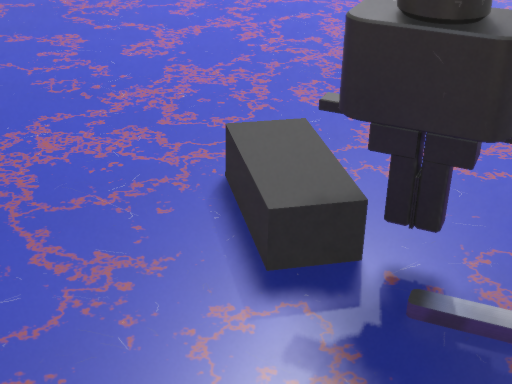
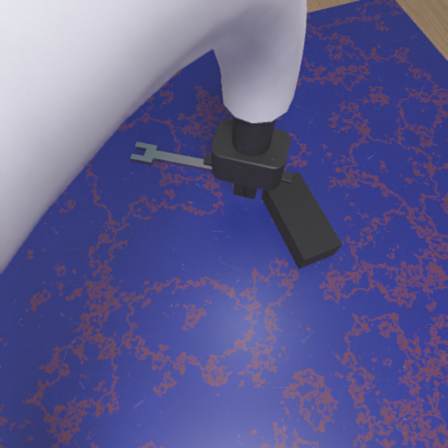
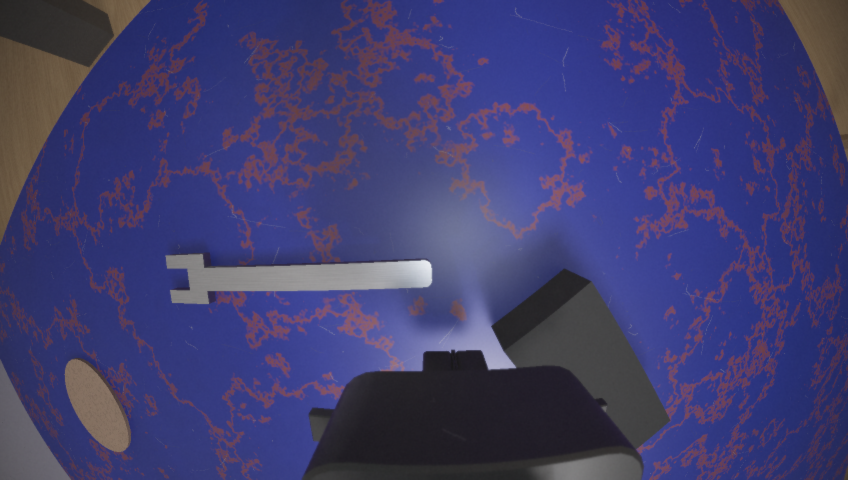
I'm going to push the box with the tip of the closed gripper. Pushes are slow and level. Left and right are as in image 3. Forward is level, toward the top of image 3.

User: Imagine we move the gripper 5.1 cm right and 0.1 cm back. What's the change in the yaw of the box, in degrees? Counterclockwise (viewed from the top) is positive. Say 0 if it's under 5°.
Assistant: -25
